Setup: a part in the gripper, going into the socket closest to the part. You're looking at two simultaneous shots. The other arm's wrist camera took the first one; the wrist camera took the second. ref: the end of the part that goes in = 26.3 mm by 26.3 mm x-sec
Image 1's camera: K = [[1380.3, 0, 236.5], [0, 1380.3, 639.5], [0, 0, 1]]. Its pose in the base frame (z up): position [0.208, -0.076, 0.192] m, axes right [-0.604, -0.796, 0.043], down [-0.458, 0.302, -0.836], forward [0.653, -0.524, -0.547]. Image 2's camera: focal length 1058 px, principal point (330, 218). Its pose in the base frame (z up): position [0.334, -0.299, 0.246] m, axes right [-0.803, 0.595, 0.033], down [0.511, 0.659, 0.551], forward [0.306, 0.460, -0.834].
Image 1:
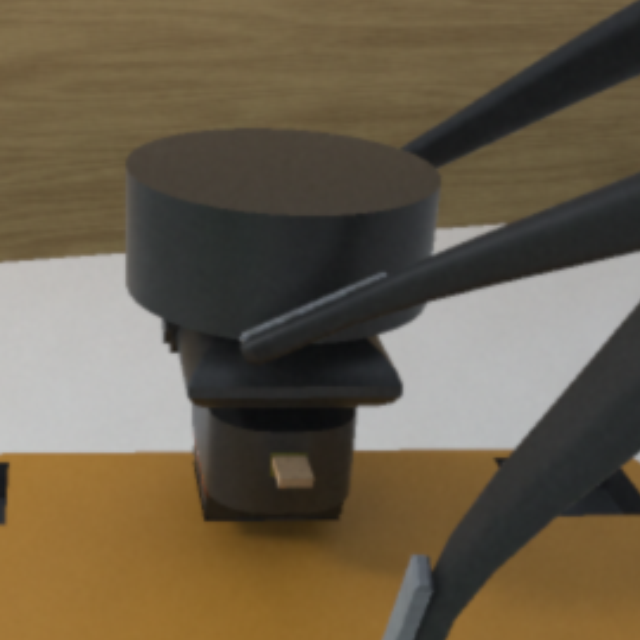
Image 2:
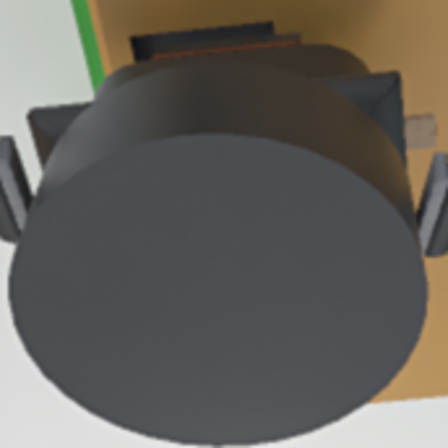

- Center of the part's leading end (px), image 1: (265, 488)
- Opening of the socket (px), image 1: (264, 489)
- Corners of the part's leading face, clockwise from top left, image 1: (196, 461), (317, 460), (337, 516), (208, 518)
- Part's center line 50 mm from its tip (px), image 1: (279, 236)
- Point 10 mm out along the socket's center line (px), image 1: (266, 444)
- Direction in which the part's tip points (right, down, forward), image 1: [-0.04, 0.84, 0.54]
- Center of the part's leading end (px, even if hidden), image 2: (239, 100)
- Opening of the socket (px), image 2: (212, 93)
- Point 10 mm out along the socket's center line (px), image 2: (209, 118)
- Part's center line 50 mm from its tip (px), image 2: (224, 256)
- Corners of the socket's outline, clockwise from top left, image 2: (128, 36), (273, 20), (290, 147), (155, 161)
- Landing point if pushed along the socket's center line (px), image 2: (239, 93)
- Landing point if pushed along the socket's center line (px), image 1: (264, 501)
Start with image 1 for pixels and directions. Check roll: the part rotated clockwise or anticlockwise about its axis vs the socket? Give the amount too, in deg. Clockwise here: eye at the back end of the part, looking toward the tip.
0°
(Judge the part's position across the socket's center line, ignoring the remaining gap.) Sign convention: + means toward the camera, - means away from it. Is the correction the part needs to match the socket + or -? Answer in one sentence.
The correction is -.
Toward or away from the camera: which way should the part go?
Away from the camera
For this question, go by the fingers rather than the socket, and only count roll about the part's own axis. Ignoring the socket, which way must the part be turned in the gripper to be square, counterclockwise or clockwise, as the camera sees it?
It must be turned clockwise in the gripper.
